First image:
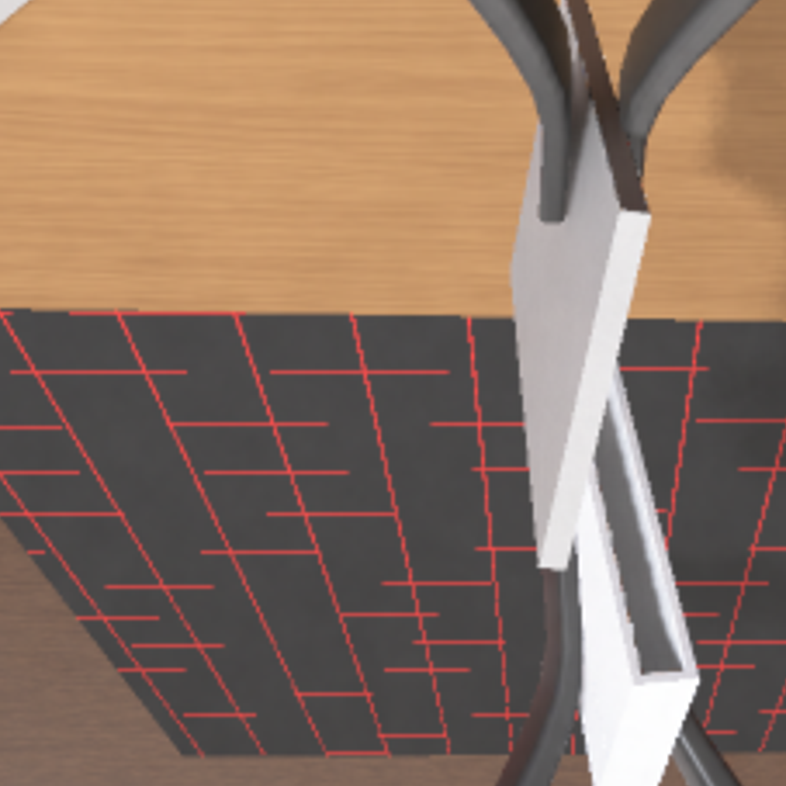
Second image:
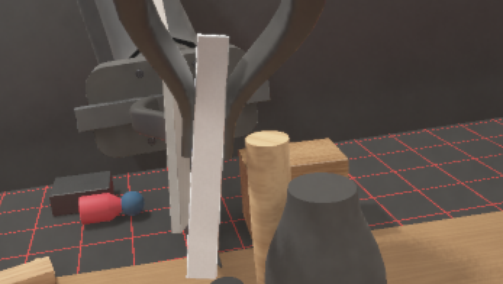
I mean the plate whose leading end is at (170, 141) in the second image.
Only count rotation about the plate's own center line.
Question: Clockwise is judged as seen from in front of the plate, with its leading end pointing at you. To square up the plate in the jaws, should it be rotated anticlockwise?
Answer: Yes
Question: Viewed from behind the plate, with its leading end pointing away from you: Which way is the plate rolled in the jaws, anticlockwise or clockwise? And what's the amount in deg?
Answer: 6 degrees anticlockwise
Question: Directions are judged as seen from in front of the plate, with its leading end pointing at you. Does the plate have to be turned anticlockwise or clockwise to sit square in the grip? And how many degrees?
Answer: 6 degrees anticlockwise
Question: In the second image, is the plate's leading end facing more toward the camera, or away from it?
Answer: Toward
